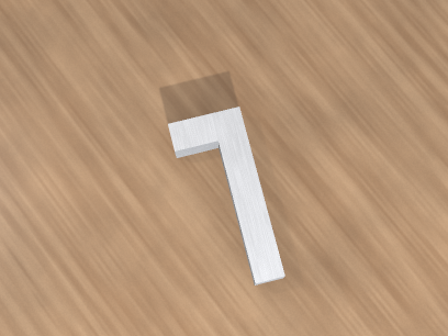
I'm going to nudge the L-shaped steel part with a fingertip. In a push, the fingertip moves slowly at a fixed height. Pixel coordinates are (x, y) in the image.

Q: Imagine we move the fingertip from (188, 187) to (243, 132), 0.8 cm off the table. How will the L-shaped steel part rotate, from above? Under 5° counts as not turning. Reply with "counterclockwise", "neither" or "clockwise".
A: clockwise
